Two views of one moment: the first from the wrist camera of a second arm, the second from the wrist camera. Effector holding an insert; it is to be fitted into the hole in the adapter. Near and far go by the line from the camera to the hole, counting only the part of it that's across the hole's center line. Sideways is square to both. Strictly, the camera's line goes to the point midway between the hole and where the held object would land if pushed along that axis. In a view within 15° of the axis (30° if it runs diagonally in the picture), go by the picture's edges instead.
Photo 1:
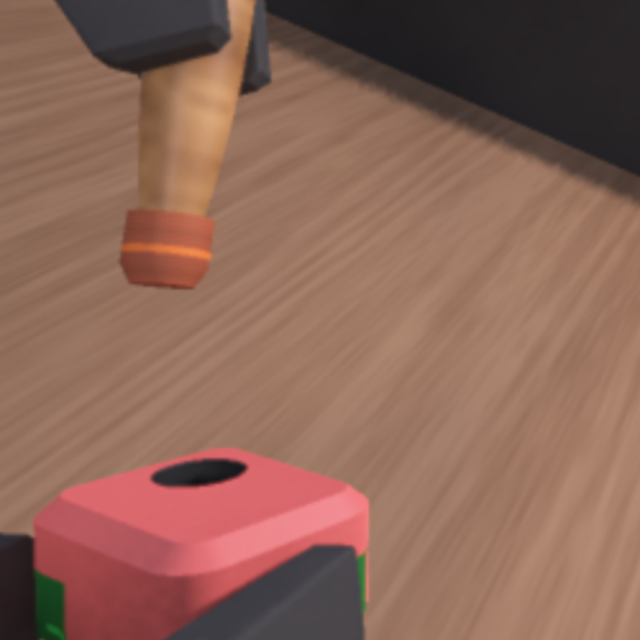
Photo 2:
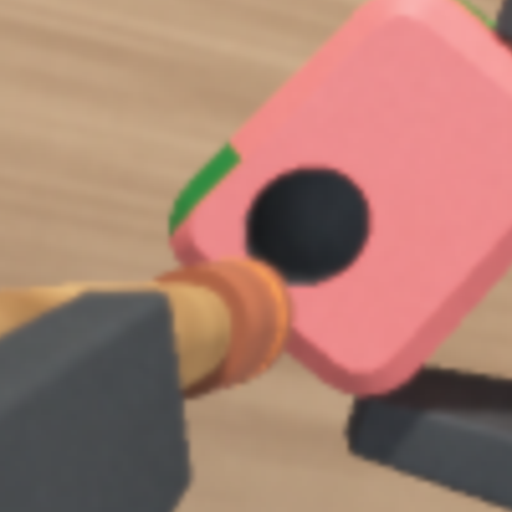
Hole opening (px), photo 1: (200, 472)
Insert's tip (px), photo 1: (162, 285)
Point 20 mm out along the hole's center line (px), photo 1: (199, 315)
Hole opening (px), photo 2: (307, 226)
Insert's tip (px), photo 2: (250, 316)
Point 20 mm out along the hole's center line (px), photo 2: (253, 258)
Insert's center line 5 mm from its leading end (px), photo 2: (212, 326)
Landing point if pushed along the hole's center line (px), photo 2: (315, 269)
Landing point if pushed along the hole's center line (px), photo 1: (163, 476)
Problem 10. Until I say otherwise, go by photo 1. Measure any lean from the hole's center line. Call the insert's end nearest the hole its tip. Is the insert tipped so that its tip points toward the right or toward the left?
Its tip points toward the left.
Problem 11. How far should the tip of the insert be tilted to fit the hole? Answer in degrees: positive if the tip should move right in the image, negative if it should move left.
+7°
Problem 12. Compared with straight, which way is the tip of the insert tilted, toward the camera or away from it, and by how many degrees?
Toward the camera, 15°
